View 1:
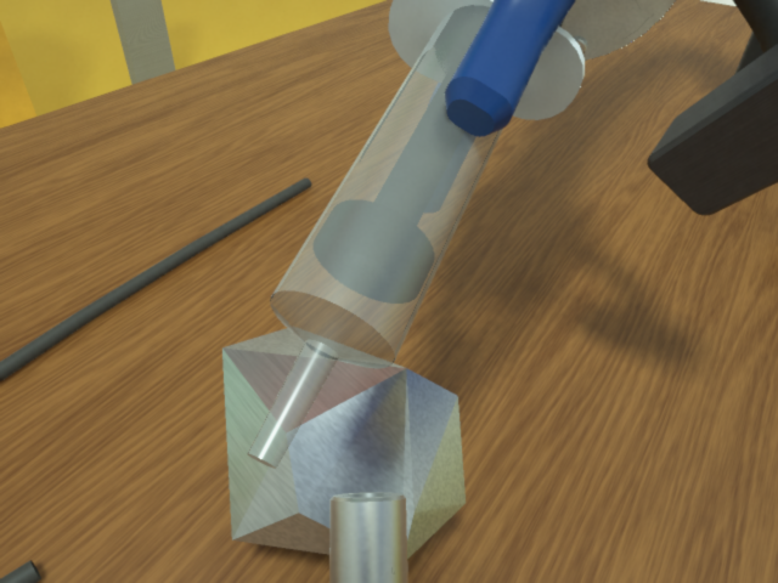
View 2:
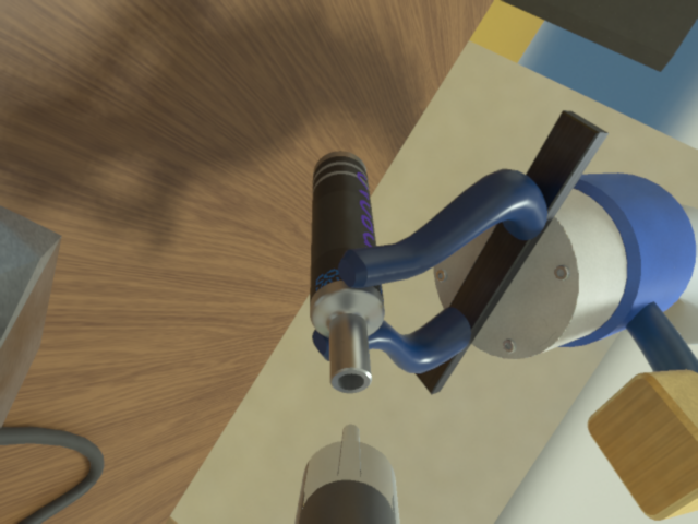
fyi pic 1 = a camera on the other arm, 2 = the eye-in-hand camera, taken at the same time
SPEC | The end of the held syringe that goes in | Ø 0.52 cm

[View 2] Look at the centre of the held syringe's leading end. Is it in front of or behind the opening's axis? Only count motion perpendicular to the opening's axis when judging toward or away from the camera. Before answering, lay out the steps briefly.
View 2: tip at (351, 431), opening at (350, 382)
View 1: tip at (261, 461), opening at (368, 495)
Let g be the gap along the axis, d the offset away from view 2's camera, and s the offset to the right in view 2
s ≈ -0.6 mm
In view 2 it looks 12.1 mm out along the axis: 0.81 g + 0.59 d = 12.1
In view 1 it looks -13.5 mm across the axis (right is positive): -0.94 d + 0.33 s = -13.5
Solving: g = 4.6 mm, d = 14.2 mm
Final answer: Behind

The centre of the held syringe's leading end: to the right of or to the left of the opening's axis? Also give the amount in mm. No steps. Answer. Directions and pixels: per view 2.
0.6 mm left

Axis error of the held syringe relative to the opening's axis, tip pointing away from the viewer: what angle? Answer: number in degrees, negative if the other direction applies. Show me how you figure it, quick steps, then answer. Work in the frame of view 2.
If it were straight, the held syringe would be seen about 59° from end-on
It's seen about 31° from end-on
Its back end leans 59 - 31 = 28° toward the viewer, so its tip points away from the viewer
Final answer: +28
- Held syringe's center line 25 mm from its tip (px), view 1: (347, 302)
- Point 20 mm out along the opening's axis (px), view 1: (367, 346)
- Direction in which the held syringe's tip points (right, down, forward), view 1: [-0.40, 0.80, -0.44]
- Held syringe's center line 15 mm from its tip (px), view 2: (349, 468)
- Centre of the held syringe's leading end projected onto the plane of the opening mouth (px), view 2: (350, 415)
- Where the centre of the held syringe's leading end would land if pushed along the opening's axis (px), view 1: (260, 500)

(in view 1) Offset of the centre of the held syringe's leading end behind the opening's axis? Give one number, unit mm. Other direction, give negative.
-3.0

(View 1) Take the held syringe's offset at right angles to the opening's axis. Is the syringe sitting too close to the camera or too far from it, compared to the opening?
Too close
